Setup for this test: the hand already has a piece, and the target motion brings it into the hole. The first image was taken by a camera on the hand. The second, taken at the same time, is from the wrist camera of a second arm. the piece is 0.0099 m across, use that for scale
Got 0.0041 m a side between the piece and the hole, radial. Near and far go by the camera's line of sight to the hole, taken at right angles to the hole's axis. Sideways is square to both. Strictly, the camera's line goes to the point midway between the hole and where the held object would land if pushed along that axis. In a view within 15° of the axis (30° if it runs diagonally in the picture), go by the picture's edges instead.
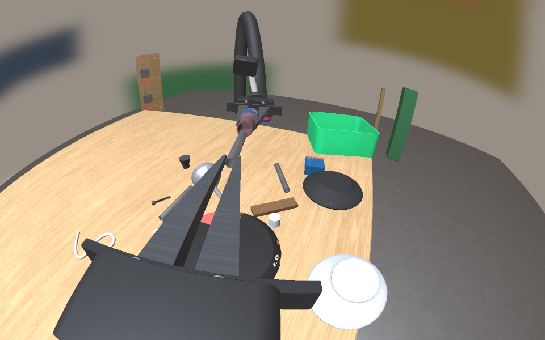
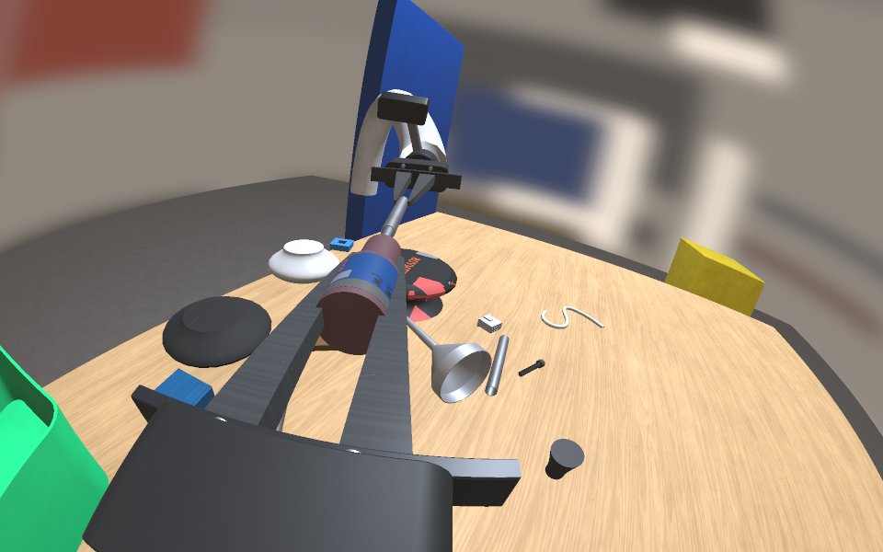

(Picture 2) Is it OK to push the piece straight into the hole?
Yes. It's lined up and straight, so push it straight in.
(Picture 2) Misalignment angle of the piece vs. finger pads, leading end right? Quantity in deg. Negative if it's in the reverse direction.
0
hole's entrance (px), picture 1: (244, 129)
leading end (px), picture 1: (243, 134)
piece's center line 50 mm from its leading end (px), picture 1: (236, 149)
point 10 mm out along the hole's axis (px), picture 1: (243, 131)
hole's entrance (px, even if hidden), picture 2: (382, 252)
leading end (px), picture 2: (387, 232)
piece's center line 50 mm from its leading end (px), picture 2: (398, 211)
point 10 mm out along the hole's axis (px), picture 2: (385, 245)
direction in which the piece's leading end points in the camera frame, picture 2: [-0.03, 0.48, -0.88]
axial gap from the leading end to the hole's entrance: 28 mm
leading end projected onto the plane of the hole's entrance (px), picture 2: (379, 248)
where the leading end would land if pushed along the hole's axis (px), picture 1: (246, 127)
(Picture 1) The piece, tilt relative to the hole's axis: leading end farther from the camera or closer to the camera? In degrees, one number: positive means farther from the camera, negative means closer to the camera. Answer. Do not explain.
0
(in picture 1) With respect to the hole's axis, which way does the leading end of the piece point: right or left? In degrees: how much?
0 degrees
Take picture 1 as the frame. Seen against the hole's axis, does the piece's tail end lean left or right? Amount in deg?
0 degrees
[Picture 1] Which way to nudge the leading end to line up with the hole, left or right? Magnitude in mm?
left, 1 mm
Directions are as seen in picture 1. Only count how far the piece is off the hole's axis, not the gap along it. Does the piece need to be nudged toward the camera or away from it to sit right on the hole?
Away from it
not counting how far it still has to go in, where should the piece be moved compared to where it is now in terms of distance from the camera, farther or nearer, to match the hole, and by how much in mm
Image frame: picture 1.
farther, 3 mm
